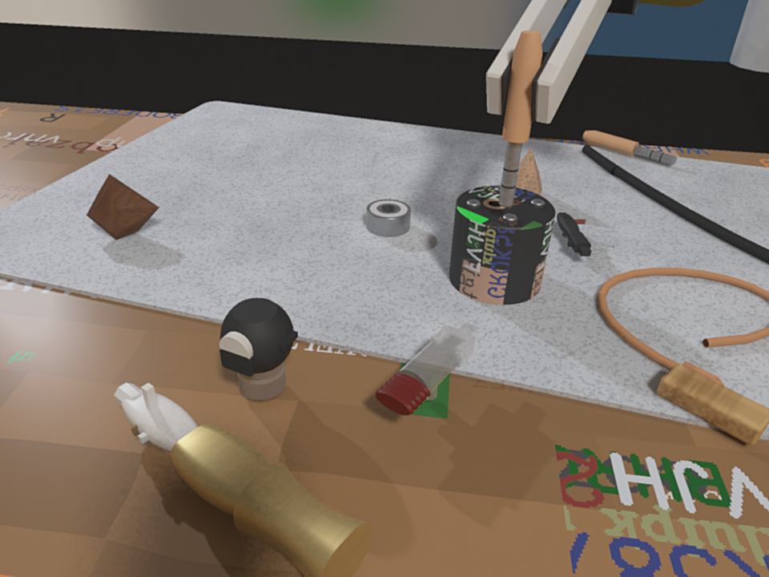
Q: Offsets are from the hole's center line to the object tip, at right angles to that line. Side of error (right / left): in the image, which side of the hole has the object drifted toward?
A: Right

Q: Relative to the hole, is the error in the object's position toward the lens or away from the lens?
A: Toward the lens
